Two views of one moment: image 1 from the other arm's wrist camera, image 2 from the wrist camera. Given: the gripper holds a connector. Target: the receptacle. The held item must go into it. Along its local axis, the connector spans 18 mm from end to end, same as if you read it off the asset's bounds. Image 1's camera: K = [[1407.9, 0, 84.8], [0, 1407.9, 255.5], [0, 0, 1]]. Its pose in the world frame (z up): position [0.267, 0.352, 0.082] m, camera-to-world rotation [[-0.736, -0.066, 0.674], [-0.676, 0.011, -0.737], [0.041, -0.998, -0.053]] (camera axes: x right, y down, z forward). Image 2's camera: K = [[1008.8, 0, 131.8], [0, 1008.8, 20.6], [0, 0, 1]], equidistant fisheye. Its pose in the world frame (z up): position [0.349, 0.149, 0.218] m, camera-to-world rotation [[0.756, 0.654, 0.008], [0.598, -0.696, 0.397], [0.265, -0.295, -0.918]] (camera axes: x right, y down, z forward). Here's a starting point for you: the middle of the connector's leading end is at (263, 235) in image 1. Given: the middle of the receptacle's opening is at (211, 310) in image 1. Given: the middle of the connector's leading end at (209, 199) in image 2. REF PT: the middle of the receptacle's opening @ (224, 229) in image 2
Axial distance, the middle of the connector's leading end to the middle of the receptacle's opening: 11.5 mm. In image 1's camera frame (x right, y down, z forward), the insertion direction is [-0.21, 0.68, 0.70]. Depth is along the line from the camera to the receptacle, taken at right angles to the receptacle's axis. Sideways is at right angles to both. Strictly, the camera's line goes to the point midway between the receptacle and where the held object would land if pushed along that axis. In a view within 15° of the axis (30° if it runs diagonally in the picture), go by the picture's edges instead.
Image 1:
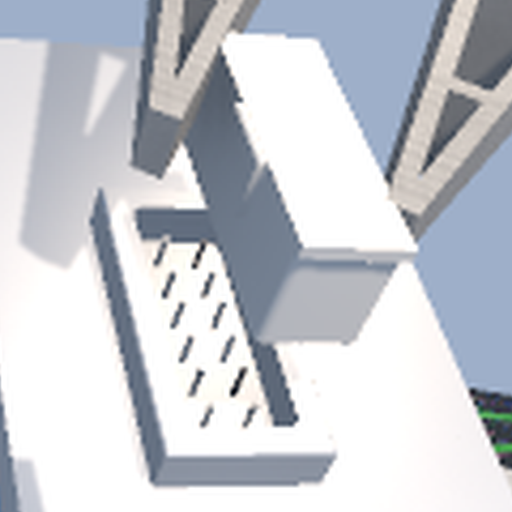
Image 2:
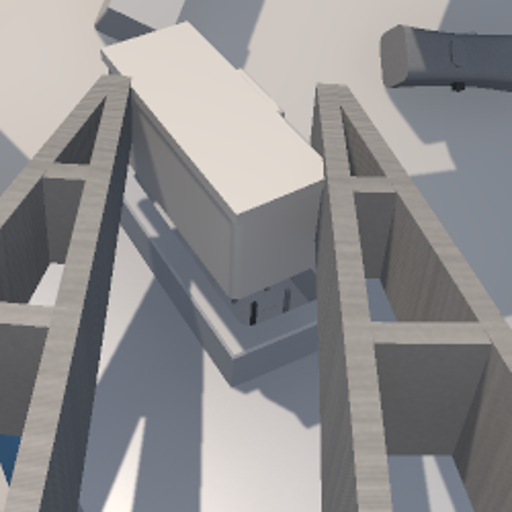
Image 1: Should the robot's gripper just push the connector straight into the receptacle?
No. Shift the connector 3 mm to the left and 5 mm nearer to the camera. Then guide it straight in.
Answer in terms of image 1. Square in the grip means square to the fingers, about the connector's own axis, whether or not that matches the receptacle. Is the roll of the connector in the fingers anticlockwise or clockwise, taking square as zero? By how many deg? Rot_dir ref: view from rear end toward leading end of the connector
31 degrees anticlockwise
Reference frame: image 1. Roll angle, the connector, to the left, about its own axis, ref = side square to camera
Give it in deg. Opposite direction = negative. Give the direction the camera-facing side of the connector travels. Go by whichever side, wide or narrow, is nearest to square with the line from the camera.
-33
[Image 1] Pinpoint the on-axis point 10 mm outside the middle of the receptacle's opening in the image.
(232, 260)
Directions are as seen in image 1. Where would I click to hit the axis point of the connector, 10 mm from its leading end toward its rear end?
(288, 180)
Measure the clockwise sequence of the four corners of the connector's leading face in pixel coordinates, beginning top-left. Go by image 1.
(179, 136), (273, 142), (358, 346), (253, 344)
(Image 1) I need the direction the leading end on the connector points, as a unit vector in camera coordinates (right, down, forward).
[-0.24, 0.70, 0.68]
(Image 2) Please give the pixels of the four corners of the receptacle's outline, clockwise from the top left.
(130, 172), (208, 147), (331, 293), (244, 329)
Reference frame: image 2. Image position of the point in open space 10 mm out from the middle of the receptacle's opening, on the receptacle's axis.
(226, 183)
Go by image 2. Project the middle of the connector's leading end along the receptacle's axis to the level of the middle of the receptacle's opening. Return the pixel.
(208, 253)
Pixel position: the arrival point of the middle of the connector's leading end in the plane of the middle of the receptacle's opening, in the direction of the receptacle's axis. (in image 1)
(239, 292)
